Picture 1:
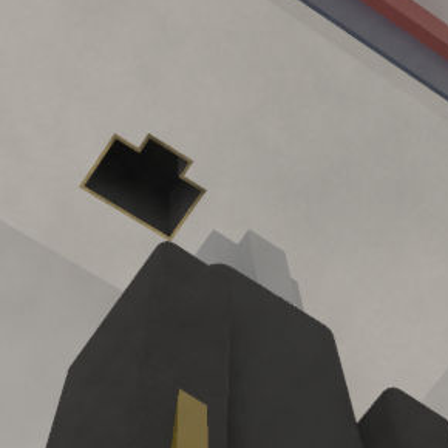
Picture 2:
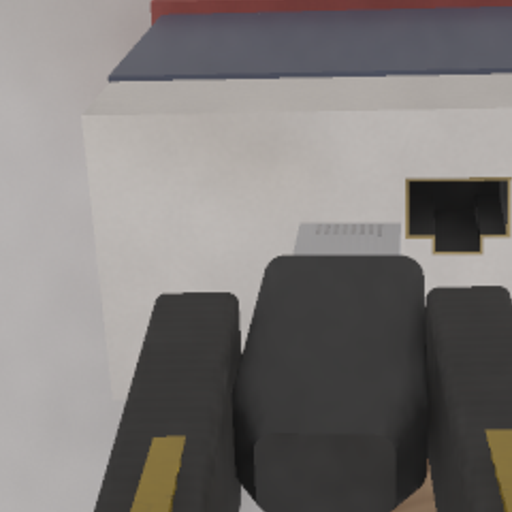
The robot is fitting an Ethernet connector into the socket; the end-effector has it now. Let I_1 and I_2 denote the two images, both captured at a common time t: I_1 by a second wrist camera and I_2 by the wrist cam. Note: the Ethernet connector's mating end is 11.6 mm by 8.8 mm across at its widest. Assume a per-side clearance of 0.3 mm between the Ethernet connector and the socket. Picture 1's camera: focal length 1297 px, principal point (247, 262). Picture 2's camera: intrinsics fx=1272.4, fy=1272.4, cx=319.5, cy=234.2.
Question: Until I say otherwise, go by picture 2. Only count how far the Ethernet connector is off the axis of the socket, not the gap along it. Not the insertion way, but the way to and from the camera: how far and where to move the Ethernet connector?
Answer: 0.8 mm closer to the camera
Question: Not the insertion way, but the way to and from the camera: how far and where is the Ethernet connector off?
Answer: 0.8 mm too far from the camera
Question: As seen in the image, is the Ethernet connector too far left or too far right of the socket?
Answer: Too far left
